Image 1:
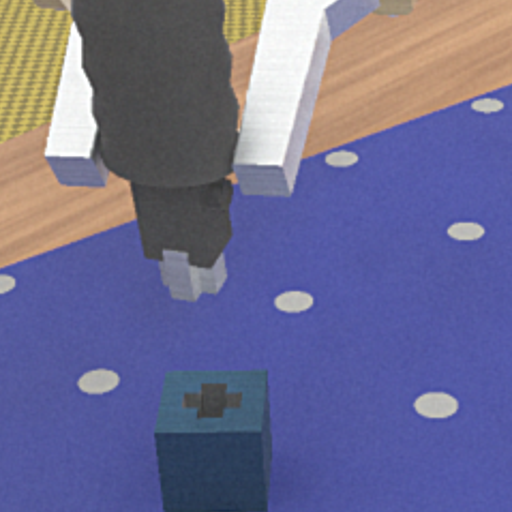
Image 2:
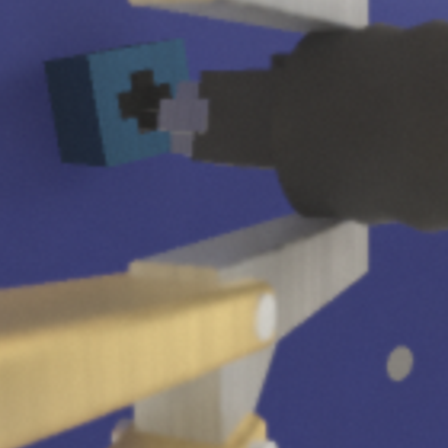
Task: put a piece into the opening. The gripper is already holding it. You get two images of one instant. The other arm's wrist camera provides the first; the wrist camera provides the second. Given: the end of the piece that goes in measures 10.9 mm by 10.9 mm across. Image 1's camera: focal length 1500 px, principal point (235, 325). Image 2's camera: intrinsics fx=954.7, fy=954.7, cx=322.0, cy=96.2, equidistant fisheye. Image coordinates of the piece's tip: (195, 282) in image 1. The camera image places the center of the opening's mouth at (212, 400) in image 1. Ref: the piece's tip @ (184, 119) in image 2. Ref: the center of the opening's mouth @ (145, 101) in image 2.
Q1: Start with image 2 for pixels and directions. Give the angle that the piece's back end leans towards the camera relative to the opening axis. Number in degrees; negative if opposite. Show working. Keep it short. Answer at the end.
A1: Tip at (184, 119)
30 mm back along its center line: (330, 122)
If it were straight, that would be at (307, 119)
The difference has a component of 24.8 px further from the camera
At about 5.82 px/mm, that's 24.8 / 5.82 = 4.3 mm
Its back end leans asin(4.3 / 30) = 8° that way, so its tip points nearer to the camera
=> -8
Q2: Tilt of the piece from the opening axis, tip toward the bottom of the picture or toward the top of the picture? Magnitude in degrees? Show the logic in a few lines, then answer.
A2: Tip at (184, 119)
30 mm back along its center line: (330, 122)
If it were straight, that would be at (307, 119)
The difference has a component of 3.8 px toward the bottom of the picture
At about 7.59 px/mm, that's 3.8 / 7.59 = 0.5 mm
Its back end leans asin(0.5 / 30) = 1° that way, so its tip points toward the top of the picture
=> 1° up
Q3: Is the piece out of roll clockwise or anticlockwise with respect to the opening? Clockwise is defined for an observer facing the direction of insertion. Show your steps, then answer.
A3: Across its tip, its midline runs from (181, 152) to (188, 86)
Matched to the opening, that would run from (189, 151) to (180, 86)
So it's rolled about 19° clockwise
=> clockwise
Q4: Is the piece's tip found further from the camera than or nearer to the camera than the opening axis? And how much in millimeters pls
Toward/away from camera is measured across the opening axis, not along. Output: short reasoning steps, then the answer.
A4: Image 2: tip at (184, 119), opening at (145, 101)
Image 1: tip at (195, 282), opening at (212, 400)
Let g be the gap along the axis, d the offset away from image 2's camera, and s the offset downward in image 2
s ≈ 3.1 mm
In image 2 it looks 6.0 mm out along the axis: 0.49 g + 0.87 d - 0.02 s = 6.0
In image 1 it looks 21.9 mm out along the axis: 0.81 g - 0.55 d + 0.18 s = 21.9
Solving: g = 22.5 mm, d = -5.7 mm
=> 5.7 mm nearer
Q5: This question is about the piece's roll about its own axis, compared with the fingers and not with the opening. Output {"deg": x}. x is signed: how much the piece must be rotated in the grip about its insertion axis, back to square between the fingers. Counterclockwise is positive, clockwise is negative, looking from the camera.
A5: {"deg": 8}
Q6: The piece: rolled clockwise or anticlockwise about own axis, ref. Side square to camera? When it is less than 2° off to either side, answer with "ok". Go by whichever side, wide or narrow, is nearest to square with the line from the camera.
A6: clockwise
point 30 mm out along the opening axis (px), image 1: (199, 263)
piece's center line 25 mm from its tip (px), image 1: (175, 171)
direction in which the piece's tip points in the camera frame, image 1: [0.12, 0.75, 0.65]
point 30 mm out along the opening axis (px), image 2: (243, 98)
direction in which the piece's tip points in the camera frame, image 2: [-0.75, 0.00, 0.66]
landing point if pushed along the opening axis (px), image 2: (117, 118)
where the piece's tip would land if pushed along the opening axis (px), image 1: (204, 381)
